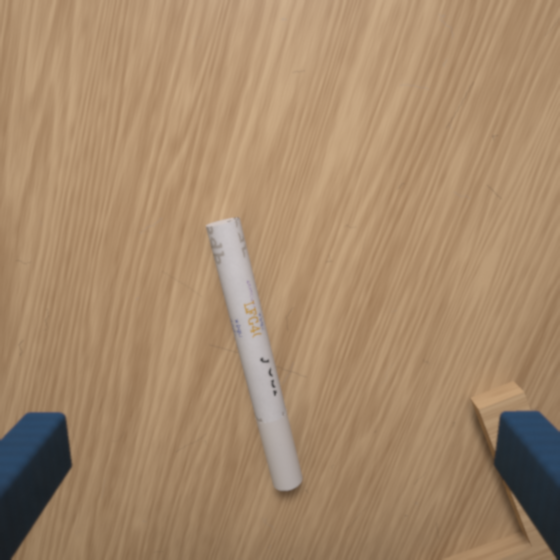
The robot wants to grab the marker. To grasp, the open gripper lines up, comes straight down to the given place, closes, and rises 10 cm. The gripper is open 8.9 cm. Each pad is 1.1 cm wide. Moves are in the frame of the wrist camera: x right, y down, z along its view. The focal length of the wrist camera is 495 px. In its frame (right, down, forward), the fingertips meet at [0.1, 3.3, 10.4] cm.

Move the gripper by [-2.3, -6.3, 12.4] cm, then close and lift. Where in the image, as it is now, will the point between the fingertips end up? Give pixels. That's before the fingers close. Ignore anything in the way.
[231, 214]

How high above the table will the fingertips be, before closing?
0.6 cm

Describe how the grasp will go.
It's held firmly, and lifts cleanly.

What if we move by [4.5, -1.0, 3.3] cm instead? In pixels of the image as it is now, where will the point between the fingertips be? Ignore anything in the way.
[443, 365]

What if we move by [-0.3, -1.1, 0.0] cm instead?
[268, 389]
